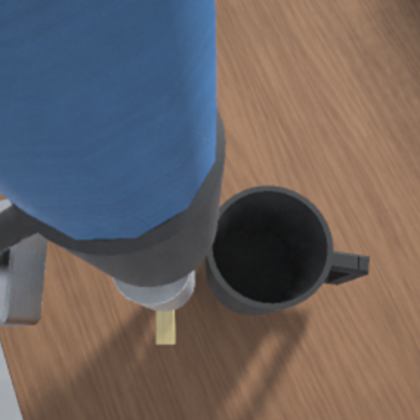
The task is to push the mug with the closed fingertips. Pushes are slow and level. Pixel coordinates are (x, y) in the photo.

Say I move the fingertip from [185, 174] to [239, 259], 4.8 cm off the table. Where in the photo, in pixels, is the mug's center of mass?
[266, 262]

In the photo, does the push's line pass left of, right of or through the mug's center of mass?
Left of it

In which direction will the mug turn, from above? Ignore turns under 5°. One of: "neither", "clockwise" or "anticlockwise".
anticlockwise
